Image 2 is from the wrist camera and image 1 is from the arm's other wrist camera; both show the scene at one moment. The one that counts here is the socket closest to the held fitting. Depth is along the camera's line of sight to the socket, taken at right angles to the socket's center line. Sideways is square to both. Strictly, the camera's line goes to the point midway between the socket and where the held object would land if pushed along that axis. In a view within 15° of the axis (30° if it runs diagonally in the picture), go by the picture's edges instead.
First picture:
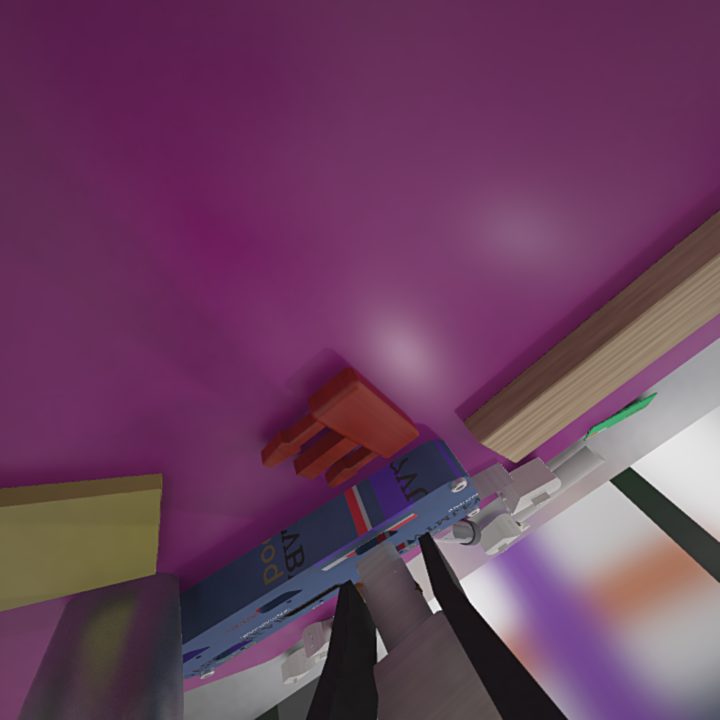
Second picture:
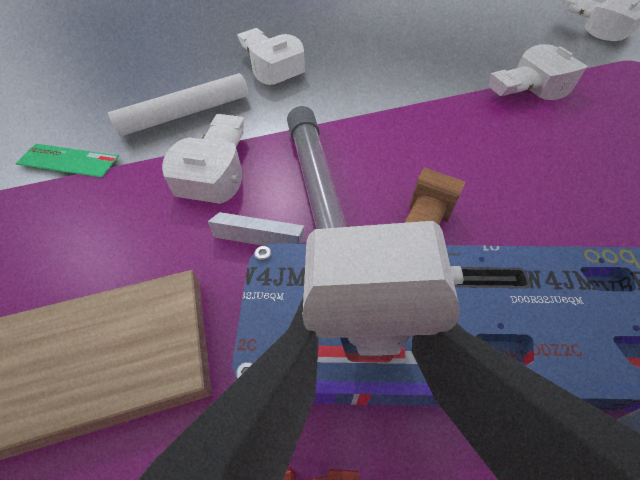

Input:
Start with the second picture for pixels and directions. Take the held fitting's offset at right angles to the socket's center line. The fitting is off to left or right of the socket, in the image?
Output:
Right
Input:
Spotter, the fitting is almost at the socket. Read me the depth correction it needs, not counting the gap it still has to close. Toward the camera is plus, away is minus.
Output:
+1 mm
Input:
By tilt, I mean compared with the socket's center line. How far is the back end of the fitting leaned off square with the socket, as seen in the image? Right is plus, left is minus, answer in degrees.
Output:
-7°
